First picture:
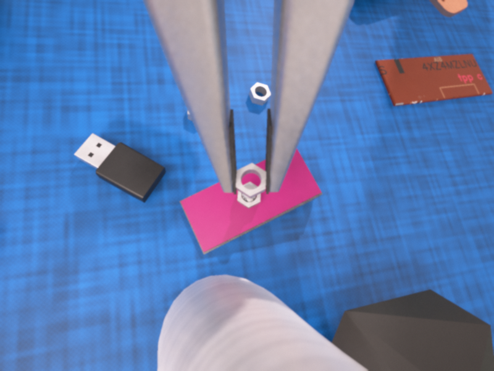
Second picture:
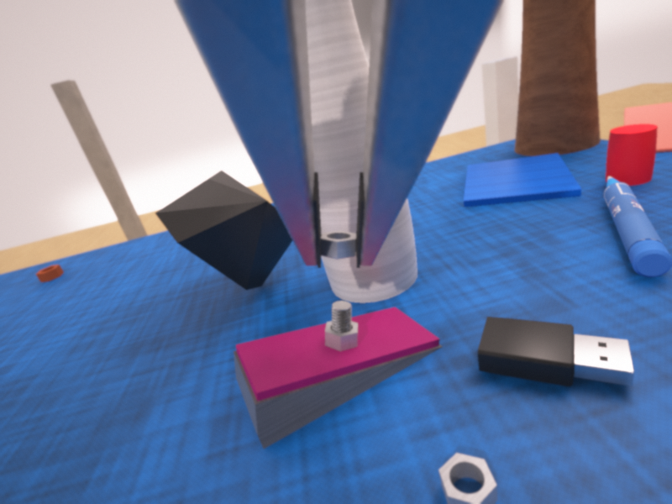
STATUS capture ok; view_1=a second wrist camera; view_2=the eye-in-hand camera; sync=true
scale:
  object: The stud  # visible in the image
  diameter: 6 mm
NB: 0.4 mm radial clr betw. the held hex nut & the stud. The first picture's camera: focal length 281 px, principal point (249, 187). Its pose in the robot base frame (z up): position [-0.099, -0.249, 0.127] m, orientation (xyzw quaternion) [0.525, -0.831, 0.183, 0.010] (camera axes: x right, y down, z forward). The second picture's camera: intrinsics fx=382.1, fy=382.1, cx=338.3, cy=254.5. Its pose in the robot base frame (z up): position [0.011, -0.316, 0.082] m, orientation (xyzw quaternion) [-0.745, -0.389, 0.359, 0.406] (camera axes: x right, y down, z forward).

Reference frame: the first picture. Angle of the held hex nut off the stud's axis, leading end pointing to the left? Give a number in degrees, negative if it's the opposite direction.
0
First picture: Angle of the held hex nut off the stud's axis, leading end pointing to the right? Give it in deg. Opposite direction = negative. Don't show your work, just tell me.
0
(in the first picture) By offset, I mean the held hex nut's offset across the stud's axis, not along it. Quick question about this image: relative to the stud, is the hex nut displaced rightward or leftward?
It's displaced rightward.
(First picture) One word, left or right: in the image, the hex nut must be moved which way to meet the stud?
left
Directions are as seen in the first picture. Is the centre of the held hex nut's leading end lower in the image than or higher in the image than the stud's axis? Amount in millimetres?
0.0 mm
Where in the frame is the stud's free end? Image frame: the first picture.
(249, 191)
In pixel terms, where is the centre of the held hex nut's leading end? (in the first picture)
(251, 182)
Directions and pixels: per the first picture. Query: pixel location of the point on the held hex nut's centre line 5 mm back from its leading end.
(251, 179)
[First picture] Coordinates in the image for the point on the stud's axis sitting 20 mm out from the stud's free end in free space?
(248, 180)
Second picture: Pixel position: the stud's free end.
(341, 304)
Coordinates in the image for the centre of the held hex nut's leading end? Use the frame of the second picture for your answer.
(338, 253)
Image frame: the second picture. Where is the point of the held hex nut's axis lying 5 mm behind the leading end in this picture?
(338, 236)
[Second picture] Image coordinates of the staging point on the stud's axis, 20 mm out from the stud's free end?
(341, 239)
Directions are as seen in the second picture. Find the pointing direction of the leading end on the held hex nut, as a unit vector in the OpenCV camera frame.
[0.00, 0.95, 0.32]
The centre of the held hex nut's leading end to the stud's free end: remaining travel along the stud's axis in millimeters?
16.1 mm
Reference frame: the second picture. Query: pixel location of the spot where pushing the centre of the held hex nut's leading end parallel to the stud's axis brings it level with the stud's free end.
(338, 304)
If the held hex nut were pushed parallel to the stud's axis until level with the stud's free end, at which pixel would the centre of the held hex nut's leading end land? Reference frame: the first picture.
(251, 191)
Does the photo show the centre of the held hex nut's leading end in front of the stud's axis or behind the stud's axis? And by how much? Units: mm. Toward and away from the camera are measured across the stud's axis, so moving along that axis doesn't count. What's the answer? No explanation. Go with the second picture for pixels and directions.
0.0 mm
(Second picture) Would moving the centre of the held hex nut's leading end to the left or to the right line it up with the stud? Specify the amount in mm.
0.9 mm right
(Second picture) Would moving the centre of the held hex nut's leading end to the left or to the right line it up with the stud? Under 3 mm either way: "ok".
ok
